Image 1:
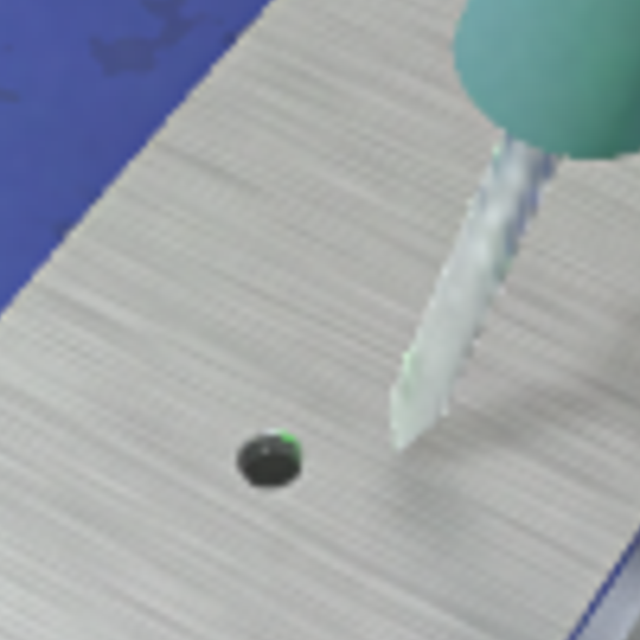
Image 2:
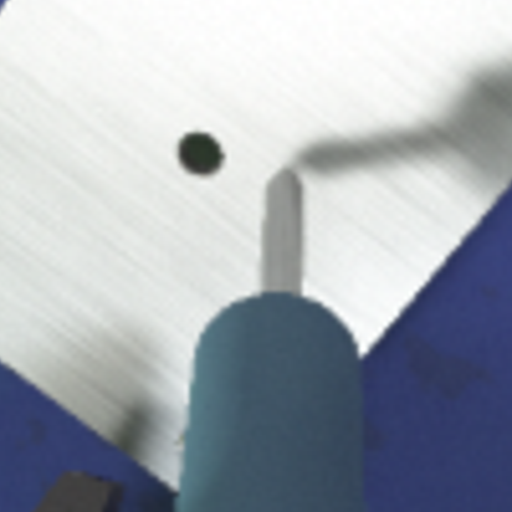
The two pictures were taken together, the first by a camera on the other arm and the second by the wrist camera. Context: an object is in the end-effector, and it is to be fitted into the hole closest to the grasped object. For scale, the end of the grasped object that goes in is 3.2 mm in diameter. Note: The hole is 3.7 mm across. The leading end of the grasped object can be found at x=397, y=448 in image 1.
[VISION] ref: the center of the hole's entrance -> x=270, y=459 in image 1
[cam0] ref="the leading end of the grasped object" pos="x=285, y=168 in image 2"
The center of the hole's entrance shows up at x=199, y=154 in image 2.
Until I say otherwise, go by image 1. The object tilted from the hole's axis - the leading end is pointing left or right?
Left

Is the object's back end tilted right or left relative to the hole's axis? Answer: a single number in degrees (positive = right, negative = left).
14

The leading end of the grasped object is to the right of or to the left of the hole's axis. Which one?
Right

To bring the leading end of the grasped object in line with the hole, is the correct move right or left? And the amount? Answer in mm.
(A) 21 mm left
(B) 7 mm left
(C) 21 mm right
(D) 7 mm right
B
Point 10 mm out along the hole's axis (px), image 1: x=260, y=363
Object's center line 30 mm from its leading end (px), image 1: x=541, y=125
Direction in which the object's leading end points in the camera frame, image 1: [-0.31, 0.43, 0.85]
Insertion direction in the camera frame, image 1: [-0.07, 0.43, 0.90]
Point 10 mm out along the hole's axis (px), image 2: x=161, y=202
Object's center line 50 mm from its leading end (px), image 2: x=272, y=485
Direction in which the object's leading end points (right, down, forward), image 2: [0.03, -0.56, 0.83]
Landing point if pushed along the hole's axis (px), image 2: x=288, y=165
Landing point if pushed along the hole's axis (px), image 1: x=397, y=455
